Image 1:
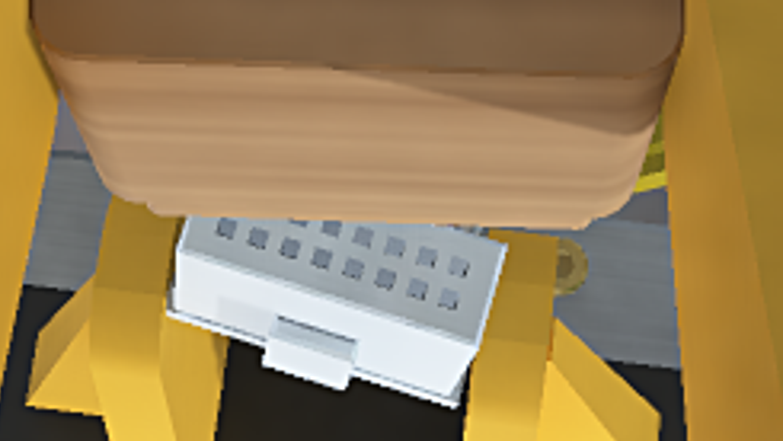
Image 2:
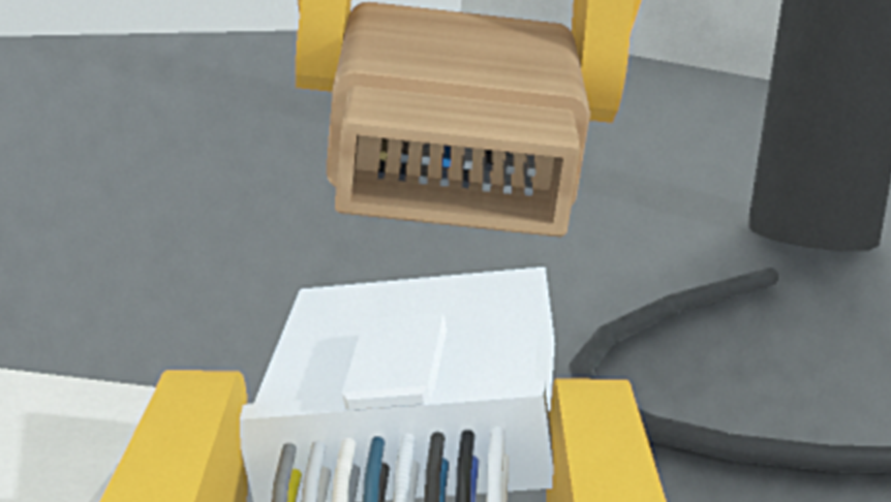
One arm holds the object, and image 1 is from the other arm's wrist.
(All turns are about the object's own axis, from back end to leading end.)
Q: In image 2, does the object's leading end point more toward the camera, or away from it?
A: away
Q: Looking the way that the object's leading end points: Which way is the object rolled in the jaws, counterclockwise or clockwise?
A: counterclockwise
